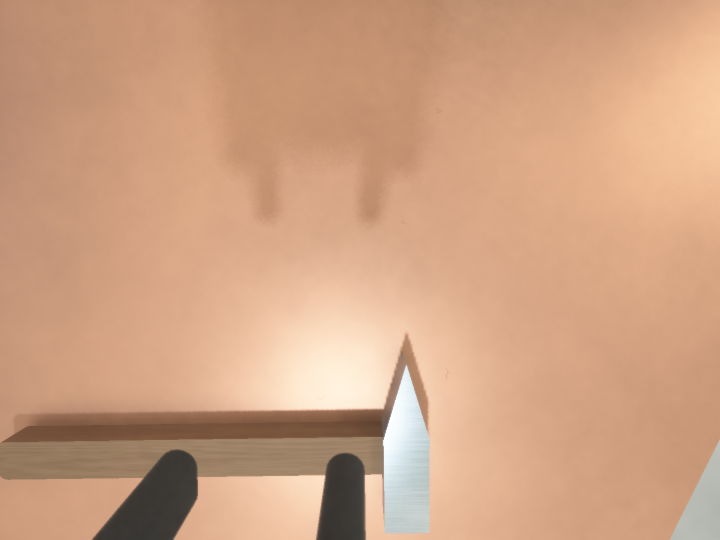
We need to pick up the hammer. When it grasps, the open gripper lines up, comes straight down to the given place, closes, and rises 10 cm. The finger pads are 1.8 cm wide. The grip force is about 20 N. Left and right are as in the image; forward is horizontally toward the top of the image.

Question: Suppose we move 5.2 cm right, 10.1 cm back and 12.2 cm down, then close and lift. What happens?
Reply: It's held firmly, and lifts cleanly.

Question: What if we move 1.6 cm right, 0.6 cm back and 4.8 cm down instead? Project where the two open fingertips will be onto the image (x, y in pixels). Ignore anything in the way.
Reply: (285, 420) and (376, 422)

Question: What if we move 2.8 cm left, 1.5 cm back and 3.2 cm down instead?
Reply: (155, 463) and (254, 465)

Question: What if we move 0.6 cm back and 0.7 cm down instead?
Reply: (208, 483) and (327, 486)

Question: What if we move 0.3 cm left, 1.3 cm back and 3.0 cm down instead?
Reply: (223, 460) and (324, 462)

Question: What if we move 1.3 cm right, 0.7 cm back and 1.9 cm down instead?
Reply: (259, 465) and (369, 467)

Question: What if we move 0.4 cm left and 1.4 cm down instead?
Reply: (202, 452) and (316, 454)

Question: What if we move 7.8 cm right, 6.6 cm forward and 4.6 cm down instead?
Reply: (448, 239) and (544, 241)
